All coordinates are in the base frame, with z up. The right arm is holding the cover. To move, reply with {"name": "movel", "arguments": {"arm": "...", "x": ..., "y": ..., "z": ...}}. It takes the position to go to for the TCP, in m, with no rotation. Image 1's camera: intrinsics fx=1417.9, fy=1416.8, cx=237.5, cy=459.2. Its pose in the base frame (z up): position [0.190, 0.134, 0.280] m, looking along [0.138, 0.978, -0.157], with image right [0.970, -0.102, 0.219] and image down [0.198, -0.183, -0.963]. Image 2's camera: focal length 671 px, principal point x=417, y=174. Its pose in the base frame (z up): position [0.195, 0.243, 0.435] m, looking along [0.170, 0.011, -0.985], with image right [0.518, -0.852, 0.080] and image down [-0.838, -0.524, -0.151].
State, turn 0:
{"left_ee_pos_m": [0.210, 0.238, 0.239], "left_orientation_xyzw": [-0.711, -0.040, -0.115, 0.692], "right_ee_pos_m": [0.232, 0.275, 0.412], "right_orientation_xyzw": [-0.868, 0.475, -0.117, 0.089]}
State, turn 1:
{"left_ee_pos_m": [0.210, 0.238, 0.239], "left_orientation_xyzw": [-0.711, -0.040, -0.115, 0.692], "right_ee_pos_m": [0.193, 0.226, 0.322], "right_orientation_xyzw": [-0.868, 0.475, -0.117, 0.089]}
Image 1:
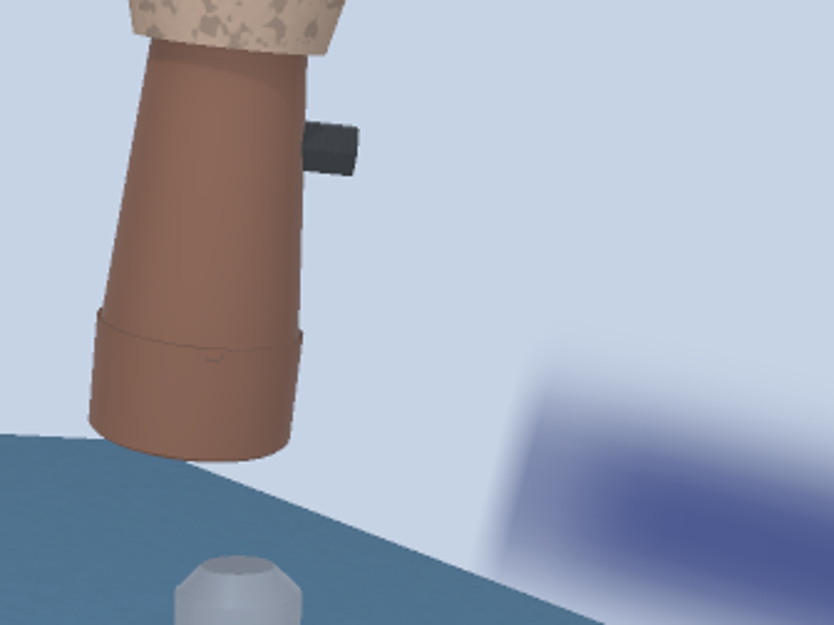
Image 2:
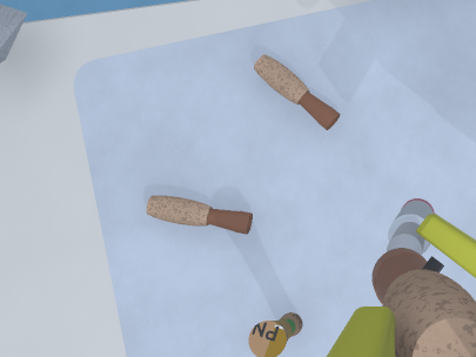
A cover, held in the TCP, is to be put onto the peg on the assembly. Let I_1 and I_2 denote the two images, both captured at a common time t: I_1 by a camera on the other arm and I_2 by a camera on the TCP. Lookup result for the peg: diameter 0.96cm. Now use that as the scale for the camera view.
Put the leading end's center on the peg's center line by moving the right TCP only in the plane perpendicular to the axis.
{"name": "movel", "arguments": {"arm": "right", "x": 0.197, "y": 0.228, "z": 0.323}}
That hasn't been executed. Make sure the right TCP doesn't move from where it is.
{"name": "movel", "arguments": {"arm": "right", "x": 0.193, "y": 0.226, "z": 0.322}}
